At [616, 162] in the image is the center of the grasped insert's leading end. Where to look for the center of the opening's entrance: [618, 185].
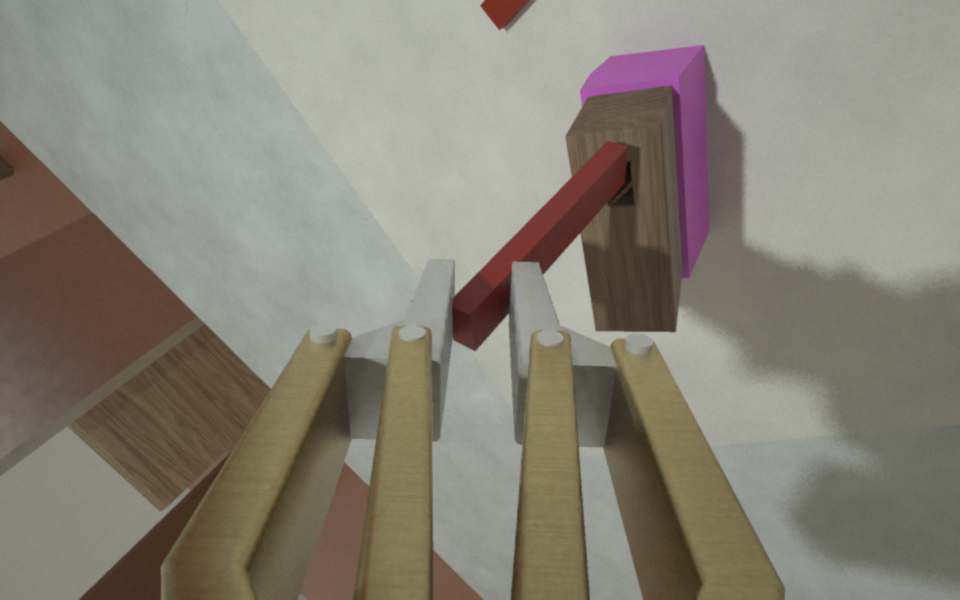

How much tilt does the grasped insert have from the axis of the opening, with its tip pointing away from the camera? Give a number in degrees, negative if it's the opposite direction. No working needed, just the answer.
-14
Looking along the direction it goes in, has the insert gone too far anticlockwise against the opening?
No
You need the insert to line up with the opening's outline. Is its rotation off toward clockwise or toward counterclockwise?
It's off toward clockwise.
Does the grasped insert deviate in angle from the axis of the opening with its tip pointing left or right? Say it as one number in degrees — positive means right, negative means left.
16
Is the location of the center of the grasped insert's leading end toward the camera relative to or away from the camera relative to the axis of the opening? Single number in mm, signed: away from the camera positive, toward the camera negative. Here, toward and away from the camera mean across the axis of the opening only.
-9
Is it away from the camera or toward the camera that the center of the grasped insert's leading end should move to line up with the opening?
away
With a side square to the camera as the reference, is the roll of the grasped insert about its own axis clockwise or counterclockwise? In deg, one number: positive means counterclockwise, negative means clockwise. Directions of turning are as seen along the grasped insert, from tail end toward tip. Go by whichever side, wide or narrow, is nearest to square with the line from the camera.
32
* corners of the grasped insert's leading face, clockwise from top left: [607, 140], [628, 146], [624, 183], [604, 177]
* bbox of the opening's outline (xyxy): [602, 161, 634, 207]
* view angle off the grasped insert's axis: 41 degrees
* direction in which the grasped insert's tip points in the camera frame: [0.59, -0.62, 0.52]
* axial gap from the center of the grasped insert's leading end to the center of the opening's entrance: 5 mm
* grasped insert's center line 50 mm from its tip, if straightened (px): [585, 248]
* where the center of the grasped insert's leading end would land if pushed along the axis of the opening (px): [618, 155]
